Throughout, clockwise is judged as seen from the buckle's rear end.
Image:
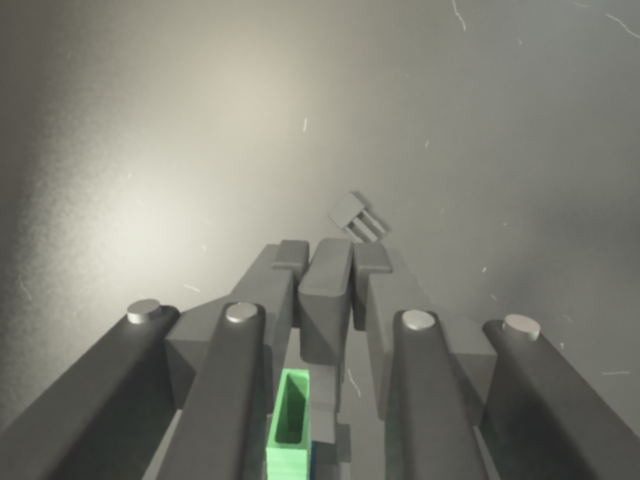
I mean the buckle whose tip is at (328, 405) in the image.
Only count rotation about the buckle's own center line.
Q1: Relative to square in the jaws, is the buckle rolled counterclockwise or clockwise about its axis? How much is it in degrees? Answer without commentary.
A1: 7° clockwise
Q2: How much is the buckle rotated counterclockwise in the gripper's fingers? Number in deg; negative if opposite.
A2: -7
